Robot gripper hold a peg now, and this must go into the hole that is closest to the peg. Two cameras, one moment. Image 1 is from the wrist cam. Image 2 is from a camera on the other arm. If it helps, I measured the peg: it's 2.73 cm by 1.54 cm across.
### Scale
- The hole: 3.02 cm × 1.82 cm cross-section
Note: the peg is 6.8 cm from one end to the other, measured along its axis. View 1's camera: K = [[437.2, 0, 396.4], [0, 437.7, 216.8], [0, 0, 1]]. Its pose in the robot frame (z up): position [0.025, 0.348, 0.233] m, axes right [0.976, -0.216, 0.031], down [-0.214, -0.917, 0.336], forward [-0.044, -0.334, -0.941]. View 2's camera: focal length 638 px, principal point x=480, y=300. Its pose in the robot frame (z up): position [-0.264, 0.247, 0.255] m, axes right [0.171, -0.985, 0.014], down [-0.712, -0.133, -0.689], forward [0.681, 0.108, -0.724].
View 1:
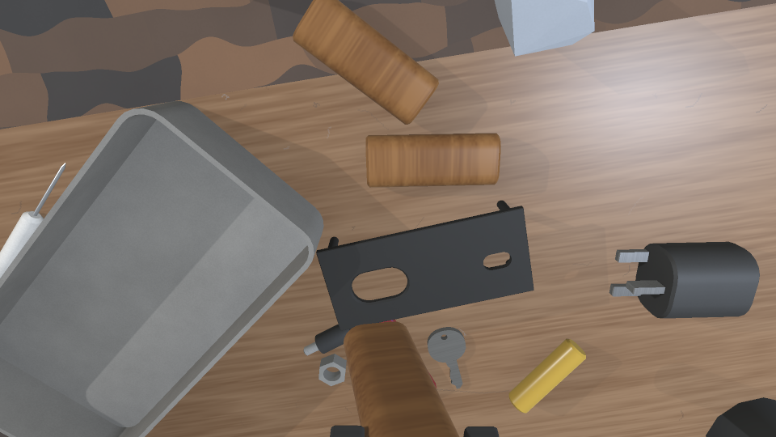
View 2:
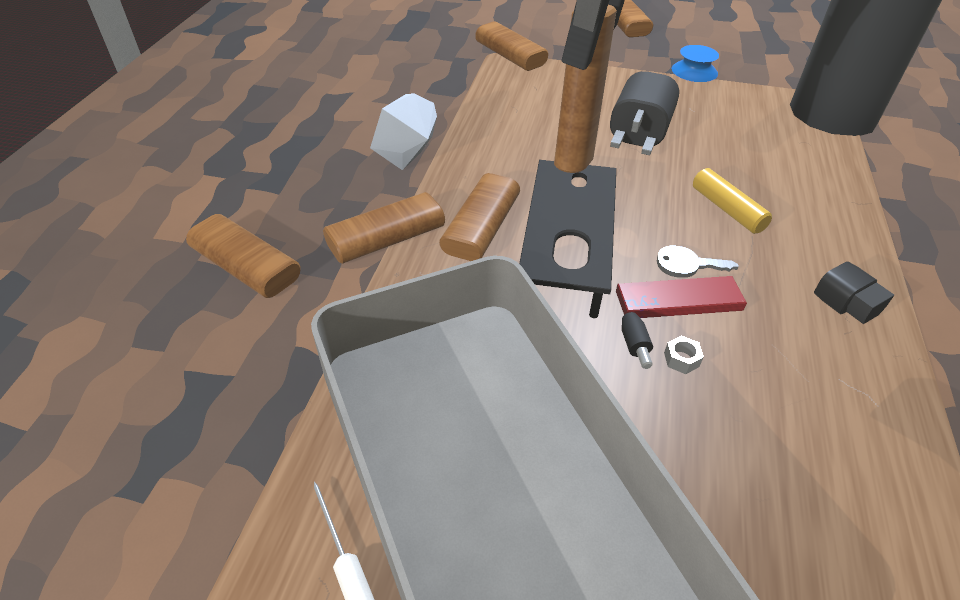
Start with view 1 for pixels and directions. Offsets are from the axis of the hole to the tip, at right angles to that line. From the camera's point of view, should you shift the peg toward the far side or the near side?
The far side
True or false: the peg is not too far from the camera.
True
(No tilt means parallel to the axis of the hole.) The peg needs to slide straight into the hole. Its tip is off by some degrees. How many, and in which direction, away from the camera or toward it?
3 degrees, away from the camera.
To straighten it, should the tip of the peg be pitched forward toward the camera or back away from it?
The tip should be pitched forward toward the camera.
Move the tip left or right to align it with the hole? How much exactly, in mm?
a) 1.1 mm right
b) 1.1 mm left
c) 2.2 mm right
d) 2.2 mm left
a
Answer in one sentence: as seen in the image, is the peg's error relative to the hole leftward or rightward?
Its error is leftward.
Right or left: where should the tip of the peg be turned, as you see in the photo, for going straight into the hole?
right
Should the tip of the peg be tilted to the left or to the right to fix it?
The tip should be tilted to the right.
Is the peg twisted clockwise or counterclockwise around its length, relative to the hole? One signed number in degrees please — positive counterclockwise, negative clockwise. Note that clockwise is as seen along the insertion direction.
-14
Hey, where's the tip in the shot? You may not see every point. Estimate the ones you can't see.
x=376, y=338
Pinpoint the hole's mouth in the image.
x=379, y=286
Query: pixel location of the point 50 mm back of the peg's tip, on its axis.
x=406, y=426
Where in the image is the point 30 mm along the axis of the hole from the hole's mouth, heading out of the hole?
x=379, y=317
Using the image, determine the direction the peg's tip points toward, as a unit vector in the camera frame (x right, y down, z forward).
[-0.23, -0.28, 0.93]
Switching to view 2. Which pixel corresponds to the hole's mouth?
x=571, y=248
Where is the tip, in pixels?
x=573, y=162
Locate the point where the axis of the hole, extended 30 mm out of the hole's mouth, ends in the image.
x=578, y=204
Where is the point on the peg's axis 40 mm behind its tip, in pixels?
x=585, y=77
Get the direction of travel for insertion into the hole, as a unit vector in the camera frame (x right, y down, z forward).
[-0.01, 0.69, 0.72]
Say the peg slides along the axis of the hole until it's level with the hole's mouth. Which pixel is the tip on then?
x=561, y=247
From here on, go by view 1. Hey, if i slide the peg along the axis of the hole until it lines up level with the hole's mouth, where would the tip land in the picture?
x=377, y=277
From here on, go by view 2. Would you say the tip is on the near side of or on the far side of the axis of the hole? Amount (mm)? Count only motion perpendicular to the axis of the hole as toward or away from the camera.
Far side, 0.1 mm
